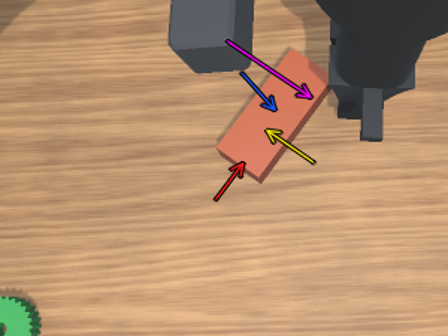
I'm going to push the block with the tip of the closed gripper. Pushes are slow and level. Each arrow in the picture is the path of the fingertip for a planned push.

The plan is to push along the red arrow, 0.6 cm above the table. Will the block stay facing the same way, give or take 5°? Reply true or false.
true
